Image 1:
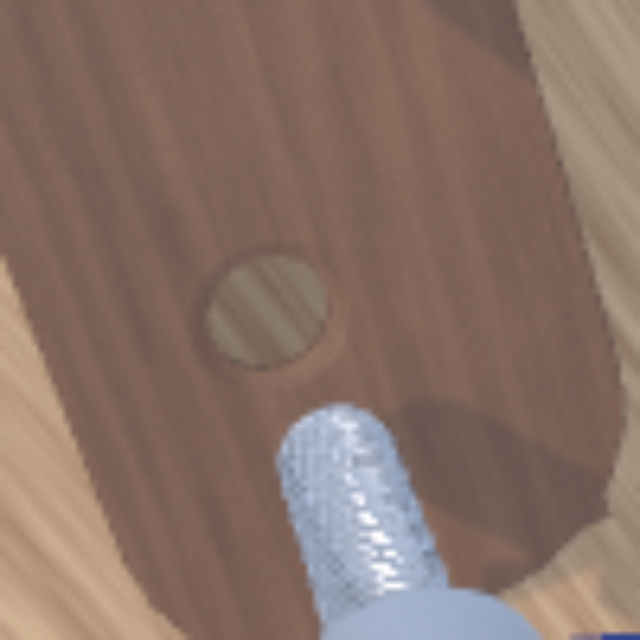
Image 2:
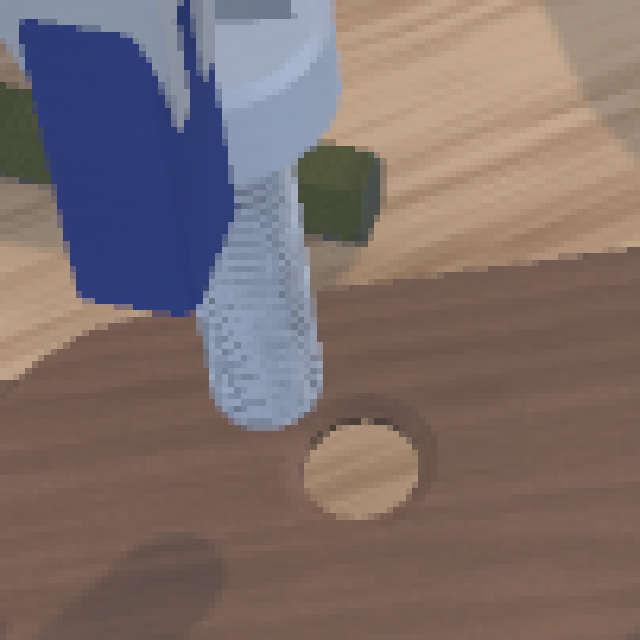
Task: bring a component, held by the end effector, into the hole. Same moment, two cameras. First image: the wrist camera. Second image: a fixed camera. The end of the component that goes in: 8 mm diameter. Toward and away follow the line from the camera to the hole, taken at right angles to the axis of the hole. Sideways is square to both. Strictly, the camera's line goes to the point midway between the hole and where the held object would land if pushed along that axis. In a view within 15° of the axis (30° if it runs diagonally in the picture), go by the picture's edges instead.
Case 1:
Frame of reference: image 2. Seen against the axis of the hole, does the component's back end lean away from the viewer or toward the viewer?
away
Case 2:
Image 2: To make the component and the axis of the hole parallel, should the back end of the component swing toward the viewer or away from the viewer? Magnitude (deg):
toward, 3°
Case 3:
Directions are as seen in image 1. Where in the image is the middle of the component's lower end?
[335, 455]
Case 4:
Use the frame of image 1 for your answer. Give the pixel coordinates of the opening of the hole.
[271, 318]
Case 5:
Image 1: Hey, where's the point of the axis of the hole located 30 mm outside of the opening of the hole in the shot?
[371, 519]
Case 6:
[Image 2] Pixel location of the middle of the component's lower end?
[268, 386]
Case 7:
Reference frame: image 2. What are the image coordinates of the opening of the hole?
[359, 460]
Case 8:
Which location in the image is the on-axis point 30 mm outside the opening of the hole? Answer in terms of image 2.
[319, 220]
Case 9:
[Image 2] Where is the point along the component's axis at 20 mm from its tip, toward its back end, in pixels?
[239, 203]
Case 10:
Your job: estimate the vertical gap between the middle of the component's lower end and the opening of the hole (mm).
12 mm
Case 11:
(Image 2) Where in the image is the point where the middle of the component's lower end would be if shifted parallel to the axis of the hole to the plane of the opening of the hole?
[286, 475]
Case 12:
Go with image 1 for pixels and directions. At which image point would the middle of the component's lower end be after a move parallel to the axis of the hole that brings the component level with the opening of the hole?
[298, 381]
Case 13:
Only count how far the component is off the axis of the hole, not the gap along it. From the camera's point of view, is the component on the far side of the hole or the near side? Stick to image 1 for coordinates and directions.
The far side
